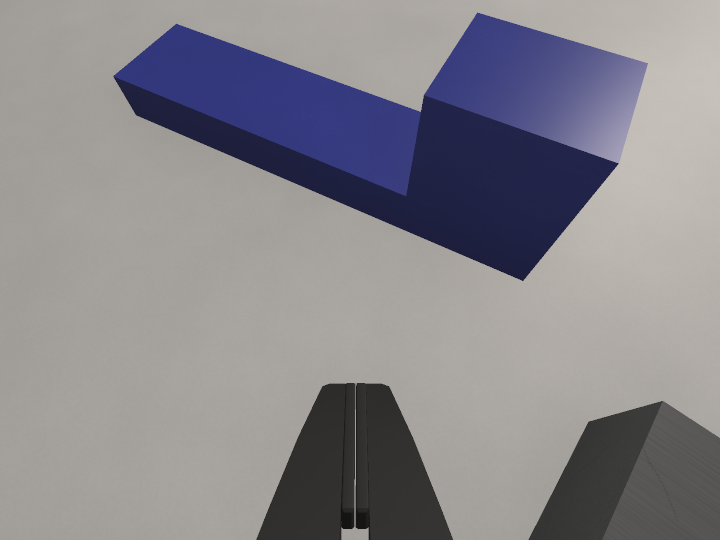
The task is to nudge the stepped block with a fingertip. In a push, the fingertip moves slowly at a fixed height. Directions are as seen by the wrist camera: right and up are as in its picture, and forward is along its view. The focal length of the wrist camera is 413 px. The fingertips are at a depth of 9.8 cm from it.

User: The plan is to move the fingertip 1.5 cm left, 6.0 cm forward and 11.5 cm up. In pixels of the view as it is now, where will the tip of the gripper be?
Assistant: [318, 44]

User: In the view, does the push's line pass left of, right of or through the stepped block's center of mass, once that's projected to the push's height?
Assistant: Left of it

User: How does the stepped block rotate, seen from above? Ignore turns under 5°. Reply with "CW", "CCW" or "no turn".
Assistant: CW
